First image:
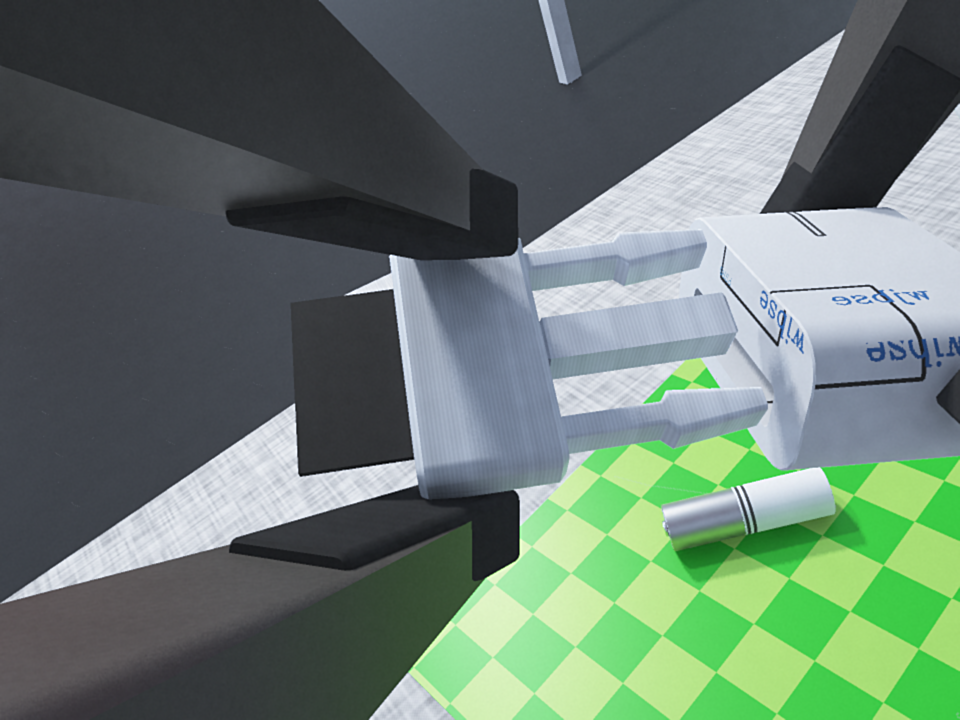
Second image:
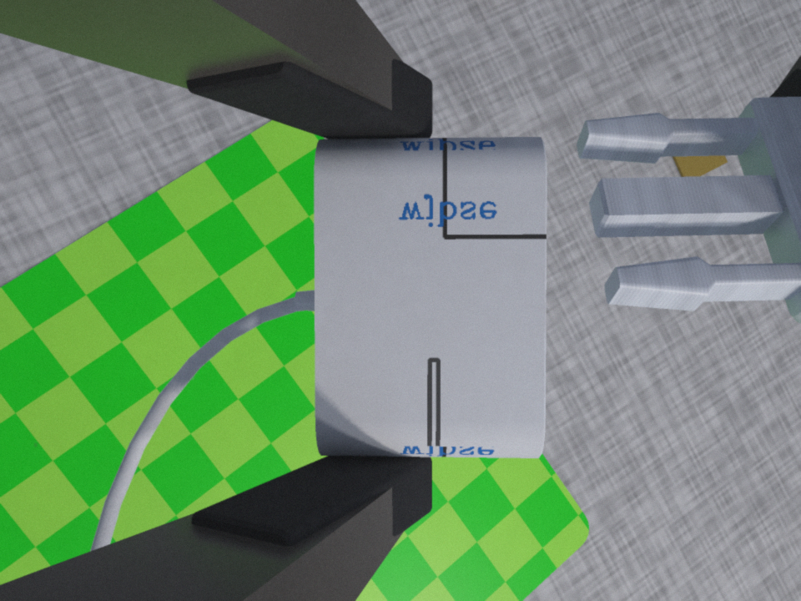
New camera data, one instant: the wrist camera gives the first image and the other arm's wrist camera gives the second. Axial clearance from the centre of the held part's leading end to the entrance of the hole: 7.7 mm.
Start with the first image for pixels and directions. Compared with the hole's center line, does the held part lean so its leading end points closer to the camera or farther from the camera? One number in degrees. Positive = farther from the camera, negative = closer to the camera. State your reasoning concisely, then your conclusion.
Leading end at (727, 323)
30 mm back along its center line: (516, 353)
If it were straight, that would be at (515, 337)
The difference has a component of 0.5 px farther from the camera
At about 0.94 px/mm, that's 0.5 / 0.94 = 0.5 mm
Its back end leans asin(0.5 / 30) = 1° that way, so its leading end points closer to the camera
Answer: -1
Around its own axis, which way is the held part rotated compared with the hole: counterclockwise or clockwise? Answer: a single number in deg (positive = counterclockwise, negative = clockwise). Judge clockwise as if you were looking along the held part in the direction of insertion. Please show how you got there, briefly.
Across its leading end, its midline runs from (696, 240) to (762, 417)
Matched to the hole, that would run from (689, 277) to (774, 380)
So it's rolled about 28° clockwise
Answer: -28
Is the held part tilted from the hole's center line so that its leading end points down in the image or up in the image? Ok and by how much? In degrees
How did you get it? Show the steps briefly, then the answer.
Leading end at (727, 323)
30 mm back along its center line: (516, 353)
If it were straight, that would be at (515, 337)
The difference has a component of 16.0 px down in the image
At about 7.25 px/mm, that's 16.0 / 7.25 = 2.2 mm
Its back end leans asin(2.2 / 30) = 4° that way, so its leading end points up in the image
Answer: up, 4°
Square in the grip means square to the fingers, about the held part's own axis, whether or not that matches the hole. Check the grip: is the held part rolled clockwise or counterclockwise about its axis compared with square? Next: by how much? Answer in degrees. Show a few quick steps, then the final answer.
Across its leading end, its midline runs from (696, 240) to (762, 417)
Square in the fingers, that would run from (712, 217) to (741, 427)
So it's rolled about 31° counterclockwise
Answer: counterclockwise, 31°
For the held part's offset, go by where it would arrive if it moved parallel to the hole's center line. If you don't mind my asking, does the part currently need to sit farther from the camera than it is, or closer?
farther
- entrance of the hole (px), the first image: (727, 350)
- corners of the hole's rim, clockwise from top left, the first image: (695, 285), (775, 390), (766, 430), (690, 320)
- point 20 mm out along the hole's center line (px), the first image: (609, 359)
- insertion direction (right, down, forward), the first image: [0.99, -0.07, 0.08]
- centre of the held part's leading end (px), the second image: (596, 208)
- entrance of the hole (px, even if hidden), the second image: (530, 300)
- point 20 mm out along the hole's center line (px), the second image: (647, 300)
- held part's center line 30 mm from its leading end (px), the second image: (792, 204)
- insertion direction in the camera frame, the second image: [-1.00, 0.00, 0.05]
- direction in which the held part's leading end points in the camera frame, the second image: [-1.00, 0.02, -0.02]
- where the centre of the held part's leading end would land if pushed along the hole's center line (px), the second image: (544, 208)
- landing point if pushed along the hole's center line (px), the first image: (780, 319)
